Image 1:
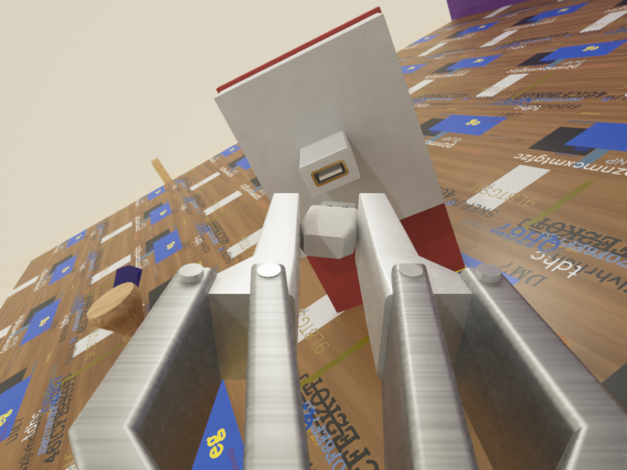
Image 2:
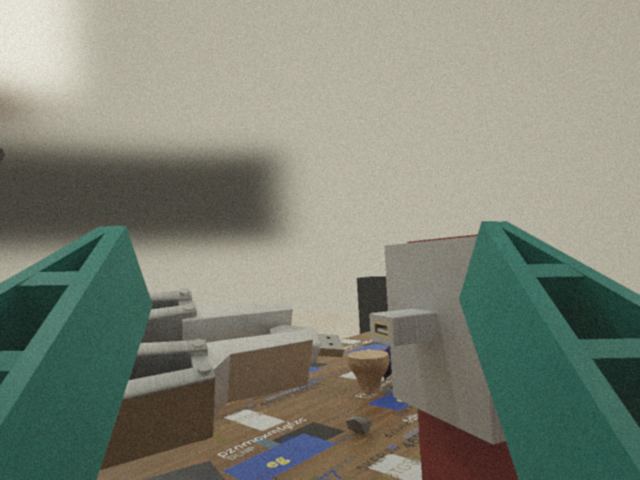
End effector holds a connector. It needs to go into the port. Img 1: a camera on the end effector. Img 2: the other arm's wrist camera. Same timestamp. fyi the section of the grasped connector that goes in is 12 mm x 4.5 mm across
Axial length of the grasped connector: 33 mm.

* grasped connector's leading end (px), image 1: [339, 207]
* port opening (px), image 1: [329, 173]
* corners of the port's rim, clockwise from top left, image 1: [313, 174], [341, 161], [346, 172], [318, 184]
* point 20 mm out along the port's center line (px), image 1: [332, 193]
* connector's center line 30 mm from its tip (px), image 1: [325, 242]
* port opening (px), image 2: [381, 329]
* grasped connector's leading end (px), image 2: [340, 346]
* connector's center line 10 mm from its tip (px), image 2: [319, 344]
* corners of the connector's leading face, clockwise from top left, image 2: [338, 334], [344, 349], [342, 357], [336, 342]
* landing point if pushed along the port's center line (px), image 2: [382, 340]
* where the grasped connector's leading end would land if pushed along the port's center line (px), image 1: [335, 184]
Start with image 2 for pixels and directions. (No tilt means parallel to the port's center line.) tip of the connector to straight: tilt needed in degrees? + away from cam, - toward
+6°
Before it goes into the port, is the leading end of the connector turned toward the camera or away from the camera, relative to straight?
toward
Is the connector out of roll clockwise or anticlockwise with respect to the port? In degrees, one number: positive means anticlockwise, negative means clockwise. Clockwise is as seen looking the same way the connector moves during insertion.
-25
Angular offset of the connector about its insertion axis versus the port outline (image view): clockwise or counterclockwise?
clockwise
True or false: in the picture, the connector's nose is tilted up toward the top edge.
False
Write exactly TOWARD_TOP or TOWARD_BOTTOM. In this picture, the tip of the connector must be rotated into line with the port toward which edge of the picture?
TOWARD_TOP
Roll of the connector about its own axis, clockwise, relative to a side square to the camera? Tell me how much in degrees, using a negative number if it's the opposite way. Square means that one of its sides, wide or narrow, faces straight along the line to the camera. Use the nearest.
32
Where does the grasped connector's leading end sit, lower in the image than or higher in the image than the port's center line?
lower
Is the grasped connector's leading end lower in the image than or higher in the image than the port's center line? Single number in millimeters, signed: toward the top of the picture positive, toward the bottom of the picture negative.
-5
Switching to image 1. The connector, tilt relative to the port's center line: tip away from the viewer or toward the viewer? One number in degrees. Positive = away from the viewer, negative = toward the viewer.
7
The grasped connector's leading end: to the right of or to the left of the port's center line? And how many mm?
right, 2 mm
